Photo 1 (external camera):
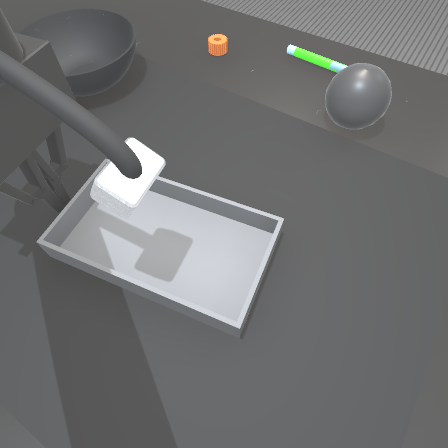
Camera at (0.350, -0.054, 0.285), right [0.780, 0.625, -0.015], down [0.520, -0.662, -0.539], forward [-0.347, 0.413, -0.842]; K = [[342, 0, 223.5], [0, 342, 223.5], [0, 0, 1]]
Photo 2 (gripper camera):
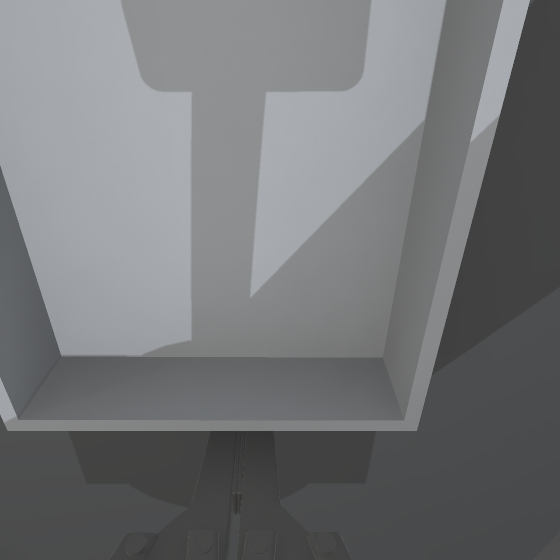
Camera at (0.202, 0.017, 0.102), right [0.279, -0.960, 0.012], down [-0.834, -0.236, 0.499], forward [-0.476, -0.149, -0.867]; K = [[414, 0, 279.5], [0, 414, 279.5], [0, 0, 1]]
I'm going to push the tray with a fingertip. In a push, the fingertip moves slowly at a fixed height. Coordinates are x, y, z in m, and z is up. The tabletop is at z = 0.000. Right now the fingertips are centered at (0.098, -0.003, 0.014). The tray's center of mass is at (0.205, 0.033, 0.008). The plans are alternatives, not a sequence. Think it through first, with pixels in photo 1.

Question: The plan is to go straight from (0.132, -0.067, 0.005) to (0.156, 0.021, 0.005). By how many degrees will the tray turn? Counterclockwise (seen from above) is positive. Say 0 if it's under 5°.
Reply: Center of mass: (165, 241)
Path: (29, 275) to (121, 223)
Looking along the push, its line passes 0.045 m left of the center of mass.
Pushing on the left turns it clockwise.
Answer: -28

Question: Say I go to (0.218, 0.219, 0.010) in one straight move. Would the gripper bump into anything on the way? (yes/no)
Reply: Path of the gripper's tip: (61, 204) to (286, 135)
Height above the table: 0.014 m to 0.010 m
After 0.018 m, a finger hits the tray at (88, 193).
Answer: yes

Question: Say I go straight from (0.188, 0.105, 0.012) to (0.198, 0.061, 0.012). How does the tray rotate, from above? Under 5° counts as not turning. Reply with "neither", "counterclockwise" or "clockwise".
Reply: Center of mass: (165, 241)
Path: (201, 182) to (179, 215)
Looking along the push, its line passes 0.001 m right of the center of mass.
That leaves almost no lever to turn it.
Answer: neither

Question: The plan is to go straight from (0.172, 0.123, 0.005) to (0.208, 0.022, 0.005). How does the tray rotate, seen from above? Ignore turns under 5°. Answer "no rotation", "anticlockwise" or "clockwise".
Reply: Center of mass: (165, 241)
Path: (202, 169) to (160, 252)
The line of the push goes through the center of mass.
That leaves almost no lever to turn it.
Answer: no rotation

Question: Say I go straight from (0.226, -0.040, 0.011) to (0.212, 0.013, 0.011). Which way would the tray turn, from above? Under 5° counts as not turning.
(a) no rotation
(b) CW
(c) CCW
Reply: Center of mass: (165, 241)
Path: (121, 314) to (154, 258)
Looking along the push, its line passes 0.001 m right of the center of mass.
That leaves almost no lever to turn it.
Answer: a

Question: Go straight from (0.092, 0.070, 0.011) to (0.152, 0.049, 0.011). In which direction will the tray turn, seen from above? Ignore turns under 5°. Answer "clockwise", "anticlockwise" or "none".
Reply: Center of mass: (165, 241)
Path: (113, 161) to (138, 200)
Looking along the push, its line passes 0.002 m right of the center of mass.
The fingertip meets that side 56° from head-on, so it slides along it, and the force ends up right of the center of mass.
That turns it counterclockwise.
Answer: anticlockwise

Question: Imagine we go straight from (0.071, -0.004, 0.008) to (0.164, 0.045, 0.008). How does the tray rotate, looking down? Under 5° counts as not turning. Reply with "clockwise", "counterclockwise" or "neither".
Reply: Center of mass: (165, 241)
Path: (46, 195) to (144, 210)
Looking along the push, its line passes 0.030 m left of the center of mass.
Pushing on the left turns it clockwise.
Answer: clockwise
